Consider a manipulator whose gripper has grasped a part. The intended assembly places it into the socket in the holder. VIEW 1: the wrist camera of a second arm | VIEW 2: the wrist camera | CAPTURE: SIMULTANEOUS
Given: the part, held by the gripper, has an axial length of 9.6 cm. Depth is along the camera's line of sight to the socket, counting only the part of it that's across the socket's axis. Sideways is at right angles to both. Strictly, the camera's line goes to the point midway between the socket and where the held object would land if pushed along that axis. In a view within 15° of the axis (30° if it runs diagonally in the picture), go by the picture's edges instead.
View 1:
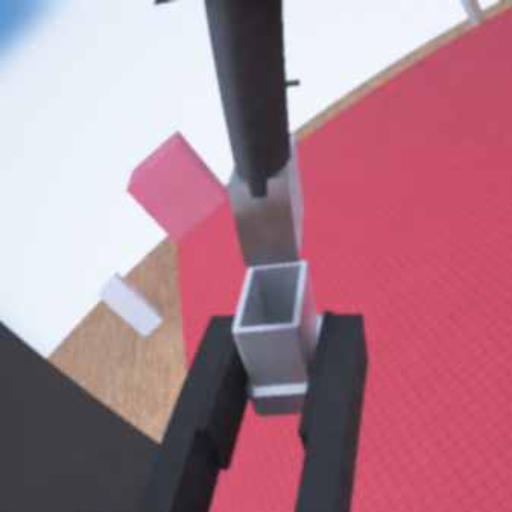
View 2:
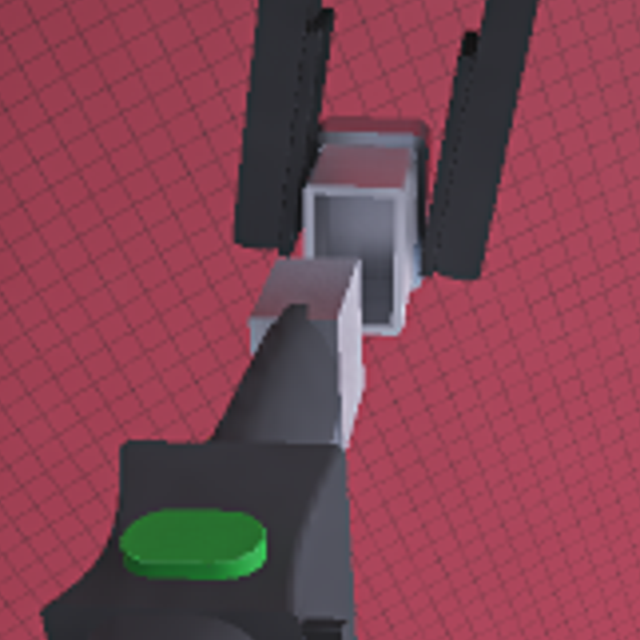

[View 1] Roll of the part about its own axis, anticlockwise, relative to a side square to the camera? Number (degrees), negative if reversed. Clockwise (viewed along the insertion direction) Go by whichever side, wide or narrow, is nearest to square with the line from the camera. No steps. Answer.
-10
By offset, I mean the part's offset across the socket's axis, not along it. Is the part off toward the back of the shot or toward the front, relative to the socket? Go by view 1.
Toward the back
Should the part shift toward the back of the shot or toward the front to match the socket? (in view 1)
Toward the front
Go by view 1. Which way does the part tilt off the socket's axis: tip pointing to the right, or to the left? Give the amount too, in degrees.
2 deg left
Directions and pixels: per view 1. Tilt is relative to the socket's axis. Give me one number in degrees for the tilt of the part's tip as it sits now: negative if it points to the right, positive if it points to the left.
+2°
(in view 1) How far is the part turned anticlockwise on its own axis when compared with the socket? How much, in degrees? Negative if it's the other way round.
3
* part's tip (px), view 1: (276, 239)
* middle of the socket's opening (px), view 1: (271, 294)
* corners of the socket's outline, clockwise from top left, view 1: (253, 269), (301, 264), (292, 322), (238, 327)
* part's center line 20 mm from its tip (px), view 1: (261, 141)
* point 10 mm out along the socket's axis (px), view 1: (261, 252)
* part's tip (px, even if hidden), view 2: (322, 320)
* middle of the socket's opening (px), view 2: (353, 262)
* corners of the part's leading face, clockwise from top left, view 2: (280, 258), (358, 259), (362, 381), (289, 379)
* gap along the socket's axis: 10.3 mm
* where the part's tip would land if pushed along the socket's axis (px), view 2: (333, 284)
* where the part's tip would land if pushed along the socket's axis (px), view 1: (285, 282)
